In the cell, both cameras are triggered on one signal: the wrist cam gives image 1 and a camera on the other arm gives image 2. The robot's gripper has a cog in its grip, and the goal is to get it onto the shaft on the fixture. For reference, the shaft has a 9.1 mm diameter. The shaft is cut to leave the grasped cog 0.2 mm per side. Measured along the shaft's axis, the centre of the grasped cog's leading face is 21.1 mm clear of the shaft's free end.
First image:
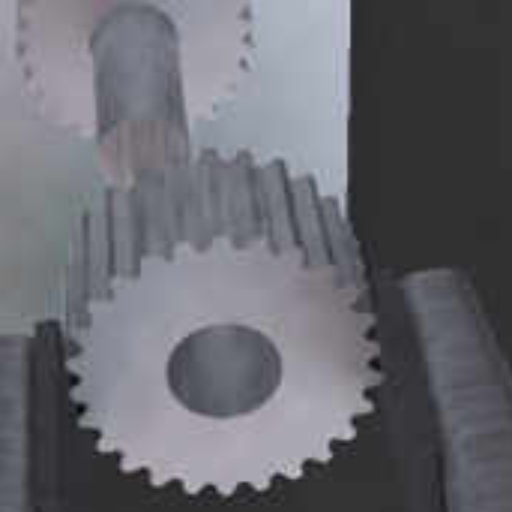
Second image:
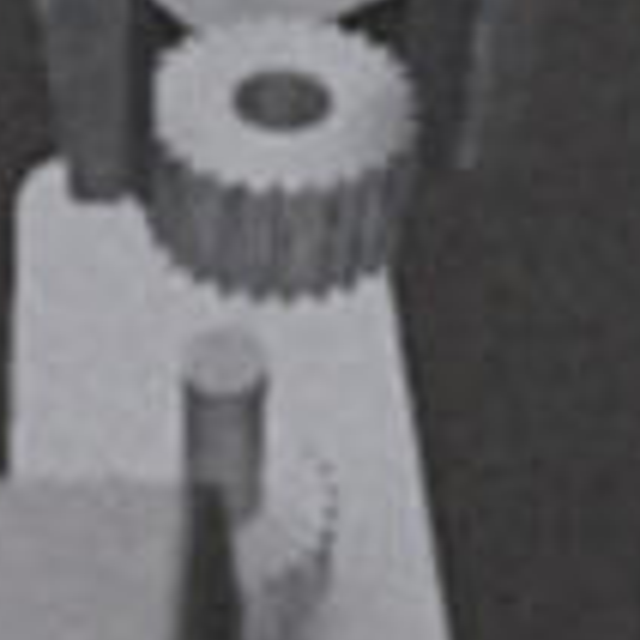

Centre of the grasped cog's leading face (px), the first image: x=212, y=277
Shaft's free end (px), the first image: x=144, y=157
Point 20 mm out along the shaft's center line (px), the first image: x=154, y=277
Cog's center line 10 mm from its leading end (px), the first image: x=220, y=343
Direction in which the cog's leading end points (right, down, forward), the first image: [0.01, -0.55, 0.83]
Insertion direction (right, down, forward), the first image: [0.00, -0.58, 0.81]
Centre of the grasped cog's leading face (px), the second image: x=278, y=211
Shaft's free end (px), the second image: x=224, y=359
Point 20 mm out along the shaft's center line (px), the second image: x=226, y=224
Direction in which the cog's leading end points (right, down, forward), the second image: [-0.08, 0.75, 0.66]
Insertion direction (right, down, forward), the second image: [-0.09, 0.72, 0.69]
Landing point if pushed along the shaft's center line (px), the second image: x=272, y=354
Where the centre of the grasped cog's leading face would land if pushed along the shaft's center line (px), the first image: x=195, y=150

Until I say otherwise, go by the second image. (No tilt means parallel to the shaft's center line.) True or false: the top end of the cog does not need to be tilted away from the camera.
True

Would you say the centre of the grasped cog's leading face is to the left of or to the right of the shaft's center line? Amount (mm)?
5 mm right

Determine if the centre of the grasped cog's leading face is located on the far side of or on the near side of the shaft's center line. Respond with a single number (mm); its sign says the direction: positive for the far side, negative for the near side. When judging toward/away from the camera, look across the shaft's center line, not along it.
+1

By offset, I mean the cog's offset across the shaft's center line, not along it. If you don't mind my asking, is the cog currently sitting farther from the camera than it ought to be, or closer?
farther

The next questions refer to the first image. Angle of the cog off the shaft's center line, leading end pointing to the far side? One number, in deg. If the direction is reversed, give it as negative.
+2
